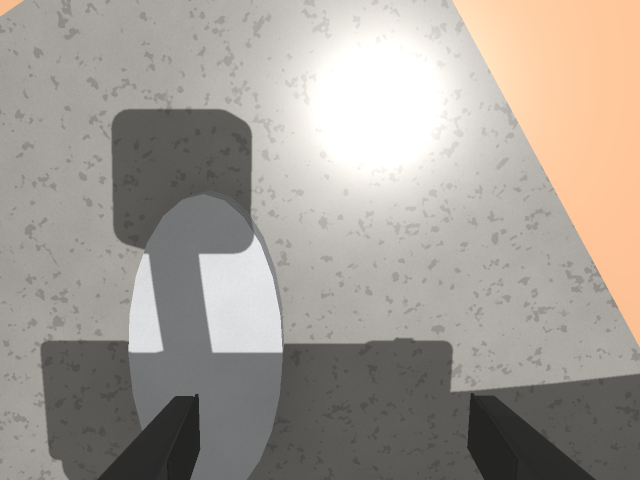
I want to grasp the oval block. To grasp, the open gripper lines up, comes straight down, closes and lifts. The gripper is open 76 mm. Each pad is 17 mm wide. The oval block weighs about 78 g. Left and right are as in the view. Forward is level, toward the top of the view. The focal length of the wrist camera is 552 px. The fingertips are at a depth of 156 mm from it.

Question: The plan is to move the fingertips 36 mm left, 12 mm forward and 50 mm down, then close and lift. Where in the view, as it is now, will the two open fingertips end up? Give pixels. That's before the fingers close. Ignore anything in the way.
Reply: [123, 324] and [332, 324]

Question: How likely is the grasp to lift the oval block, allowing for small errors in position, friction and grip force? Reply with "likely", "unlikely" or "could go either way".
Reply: unlikely

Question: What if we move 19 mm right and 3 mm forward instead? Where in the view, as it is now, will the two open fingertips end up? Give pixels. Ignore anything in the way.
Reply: [267, 410] and [535, 409]

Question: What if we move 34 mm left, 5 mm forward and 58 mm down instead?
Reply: [136, 334] and [336, 334]

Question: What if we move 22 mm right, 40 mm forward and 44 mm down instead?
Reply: [283, 251] and [500, 252]
